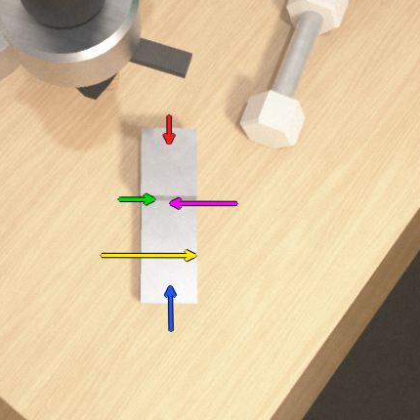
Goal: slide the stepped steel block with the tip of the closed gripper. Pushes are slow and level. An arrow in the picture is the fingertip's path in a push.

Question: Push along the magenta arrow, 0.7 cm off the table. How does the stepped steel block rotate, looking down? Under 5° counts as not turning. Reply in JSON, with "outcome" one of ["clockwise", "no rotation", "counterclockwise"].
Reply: {"outcome": "no rotation"}
